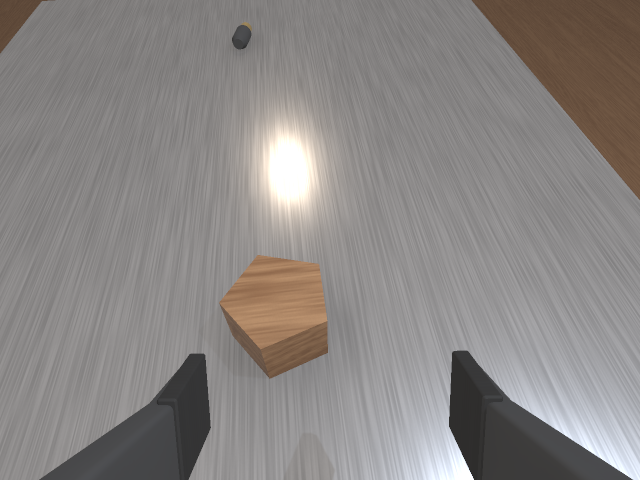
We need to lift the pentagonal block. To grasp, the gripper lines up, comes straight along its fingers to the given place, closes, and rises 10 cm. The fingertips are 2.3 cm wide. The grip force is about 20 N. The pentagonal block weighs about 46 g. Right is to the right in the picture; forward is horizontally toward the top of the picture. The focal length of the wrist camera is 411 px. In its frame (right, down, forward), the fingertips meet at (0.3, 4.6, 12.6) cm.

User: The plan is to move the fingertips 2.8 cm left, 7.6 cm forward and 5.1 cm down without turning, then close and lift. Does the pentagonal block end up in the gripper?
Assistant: Yes.

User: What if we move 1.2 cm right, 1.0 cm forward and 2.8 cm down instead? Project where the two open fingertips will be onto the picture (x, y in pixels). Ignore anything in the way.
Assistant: (262, 390) and (460, 388)

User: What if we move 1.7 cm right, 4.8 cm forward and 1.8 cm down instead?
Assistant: (278, 289) and (457, 286)

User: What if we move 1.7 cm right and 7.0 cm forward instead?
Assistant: (279, 220) and (458, 217)
